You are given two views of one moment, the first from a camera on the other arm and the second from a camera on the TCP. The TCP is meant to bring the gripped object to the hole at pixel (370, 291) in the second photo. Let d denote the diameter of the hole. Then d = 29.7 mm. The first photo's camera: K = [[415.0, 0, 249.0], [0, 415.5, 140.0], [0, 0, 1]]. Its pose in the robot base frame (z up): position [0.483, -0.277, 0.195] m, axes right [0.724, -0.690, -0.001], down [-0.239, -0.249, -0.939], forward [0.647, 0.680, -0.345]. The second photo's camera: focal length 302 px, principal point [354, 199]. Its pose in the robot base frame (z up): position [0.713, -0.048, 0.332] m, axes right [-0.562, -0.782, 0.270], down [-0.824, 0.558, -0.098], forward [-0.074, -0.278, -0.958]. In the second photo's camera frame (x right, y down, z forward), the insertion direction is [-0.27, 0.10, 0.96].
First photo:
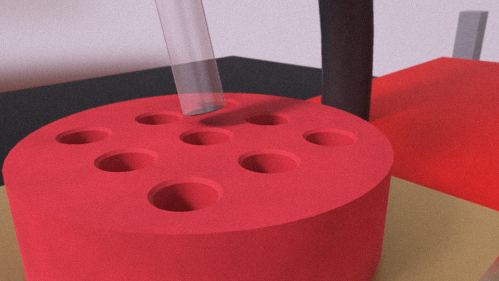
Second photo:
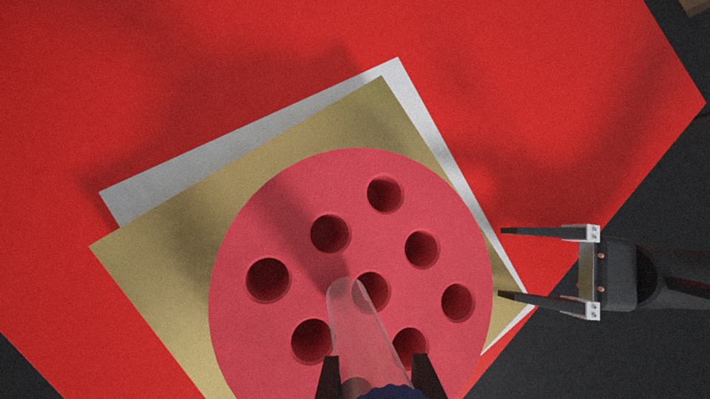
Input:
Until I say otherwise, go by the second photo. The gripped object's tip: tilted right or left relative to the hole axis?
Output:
Right

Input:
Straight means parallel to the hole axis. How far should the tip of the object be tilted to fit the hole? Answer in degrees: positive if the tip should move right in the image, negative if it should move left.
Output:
-7°

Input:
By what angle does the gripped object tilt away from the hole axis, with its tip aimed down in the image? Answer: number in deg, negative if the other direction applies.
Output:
-11
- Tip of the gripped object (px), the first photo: [204, 110]
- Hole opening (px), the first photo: [206, 135]
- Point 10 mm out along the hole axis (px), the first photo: [205, 120]
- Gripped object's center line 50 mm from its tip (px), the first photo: [186, 34]
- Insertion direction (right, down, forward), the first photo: [0.00, 0.94, 0.34]
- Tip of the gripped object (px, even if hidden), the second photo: [346, 295]
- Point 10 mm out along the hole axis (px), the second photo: [375, 294]
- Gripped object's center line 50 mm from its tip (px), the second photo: [357, 332]
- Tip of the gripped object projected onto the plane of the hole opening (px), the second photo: [342, 292]
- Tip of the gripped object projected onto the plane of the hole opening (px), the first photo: [205, 125]

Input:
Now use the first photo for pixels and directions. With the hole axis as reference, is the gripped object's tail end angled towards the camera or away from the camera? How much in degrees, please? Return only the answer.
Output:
Away, 6°
